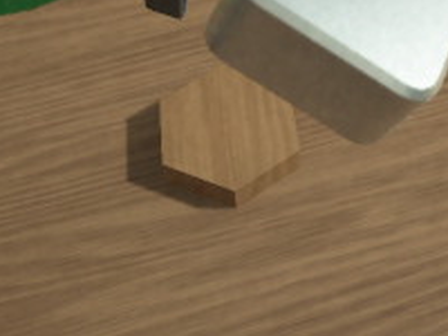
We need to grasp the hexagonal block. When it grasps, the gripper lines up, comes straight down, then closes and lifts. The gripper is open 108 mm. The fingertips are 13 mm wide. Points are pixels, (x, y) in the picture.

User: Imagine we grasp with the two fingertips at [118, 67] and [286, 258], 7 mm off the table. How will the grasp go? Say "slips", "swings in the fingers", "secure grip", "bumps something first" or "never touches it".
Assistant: secure grip
